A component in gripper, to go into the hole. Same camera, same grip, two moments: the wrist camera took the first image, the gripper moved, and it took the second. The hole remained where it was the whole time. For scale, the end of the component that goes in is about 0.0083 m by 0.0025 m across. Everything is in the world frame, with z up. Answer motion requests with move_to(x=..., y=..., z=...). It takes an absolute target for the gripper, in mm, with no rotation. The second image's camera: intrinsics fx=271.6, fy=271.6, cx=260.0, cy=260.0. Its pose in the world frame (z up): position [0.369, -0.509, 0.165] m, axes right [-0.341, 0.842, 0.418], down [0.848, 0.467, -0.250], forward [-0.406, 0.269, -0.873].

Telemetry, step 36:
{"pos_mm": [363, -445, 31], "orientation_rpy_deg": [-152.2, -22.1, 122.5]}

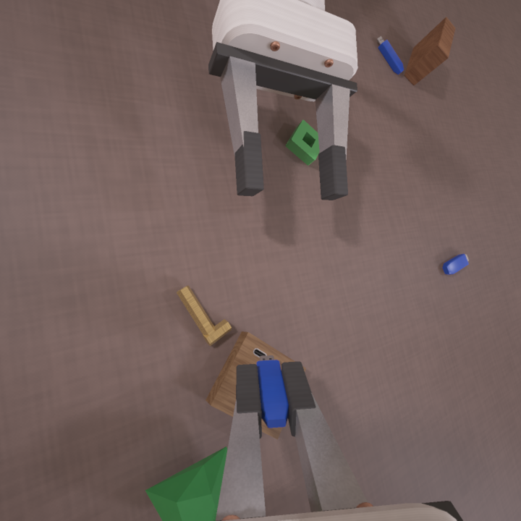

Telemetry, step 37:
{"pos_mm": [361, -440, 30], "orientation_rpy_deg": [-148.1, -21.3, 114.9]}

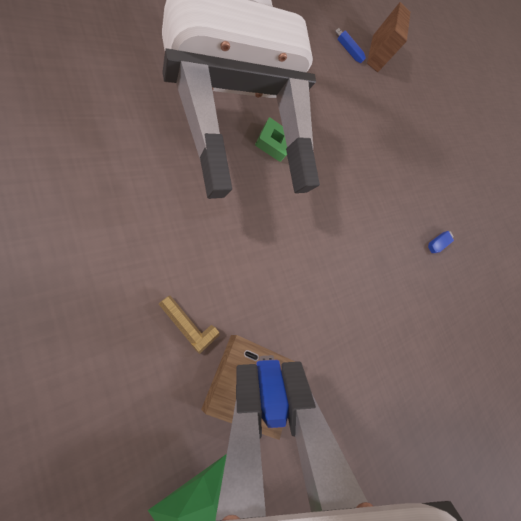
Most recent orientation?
[-148.1, -21.3, 114.9]

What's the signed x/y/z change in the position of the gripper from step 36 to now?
[-2, 5, -1]
